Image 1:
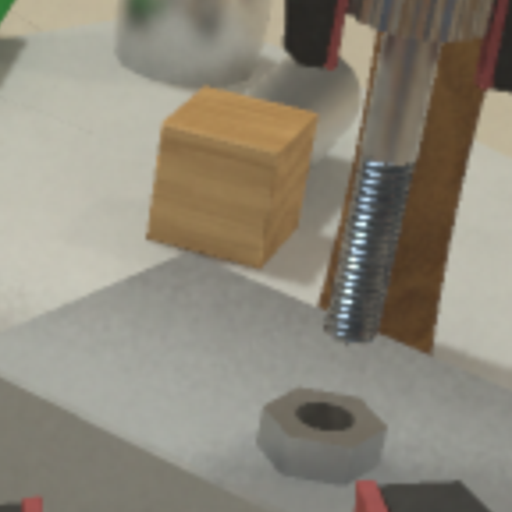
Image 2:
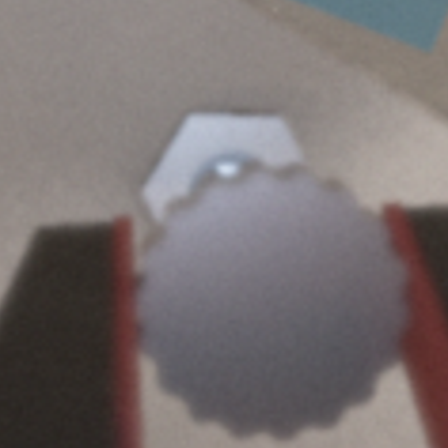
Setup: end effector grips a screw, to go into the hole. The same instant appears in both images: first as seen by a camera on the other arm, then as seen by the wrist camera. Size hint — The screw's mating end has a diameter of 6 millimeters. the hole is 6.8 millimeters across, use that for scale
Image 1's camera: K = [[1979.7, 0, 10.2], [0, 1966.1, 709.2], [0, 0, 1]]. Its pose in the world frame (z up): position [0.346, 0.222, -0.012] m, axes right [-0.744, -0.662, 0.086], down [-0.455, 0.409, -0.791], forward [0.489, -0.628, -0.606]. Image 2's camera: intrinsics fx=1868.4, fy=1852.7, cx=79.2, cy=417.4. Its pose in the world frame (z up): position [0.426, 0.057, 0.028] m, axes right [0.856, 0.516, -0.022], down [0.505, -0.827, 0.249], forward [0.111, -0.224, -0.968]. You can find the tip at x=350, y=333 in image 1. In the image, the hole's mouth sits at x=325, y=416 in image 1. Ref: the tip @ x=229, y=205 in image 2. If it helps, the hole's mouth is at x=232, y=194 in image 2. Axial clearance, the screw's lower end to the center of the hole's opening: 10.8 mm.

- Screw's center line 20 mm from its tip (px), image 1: x=387, y=157
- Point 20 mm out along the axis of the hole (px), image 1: x=359, y=251
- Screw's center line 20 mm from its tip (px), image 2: x=247, y=249
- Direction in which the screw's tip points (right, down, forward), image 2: [0.02, -0.25, 0.97]
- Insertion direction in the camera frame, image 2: [0.02, -0.25, 0.97]
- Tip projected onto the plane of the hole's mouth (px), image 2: x=221, y=186
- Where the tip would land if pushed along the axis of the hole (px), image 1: x=332, y=420
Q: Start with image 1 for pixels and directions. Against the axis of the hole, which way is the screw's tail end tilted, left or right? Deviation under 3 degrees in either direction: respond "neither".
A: neither
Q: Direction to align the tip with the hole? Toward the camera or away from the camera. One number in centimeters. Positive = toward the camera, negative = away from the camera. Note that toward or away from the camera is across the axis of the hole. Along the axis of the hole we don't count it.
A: -0.06
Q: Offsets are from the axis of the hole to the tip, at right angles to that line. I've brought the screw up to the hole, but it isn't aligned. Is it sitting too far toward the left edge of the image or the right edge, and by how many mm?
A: The right edge, 0.9 mm
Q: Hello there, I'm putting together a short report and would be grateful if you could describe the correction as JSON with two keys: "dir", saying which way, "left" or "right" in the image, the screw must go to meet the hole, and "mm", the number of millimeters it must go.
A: {"dir": "left", "mm": 0.9}
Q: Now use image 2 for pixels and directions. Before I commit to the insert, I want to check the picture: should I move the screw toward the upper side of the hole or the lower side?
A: Move it toward the lower side in the picture.
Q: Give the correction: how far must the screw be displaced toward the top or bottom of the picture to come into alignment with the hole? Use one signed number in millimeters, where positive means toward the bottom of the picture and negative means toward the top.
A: +0.6 mm
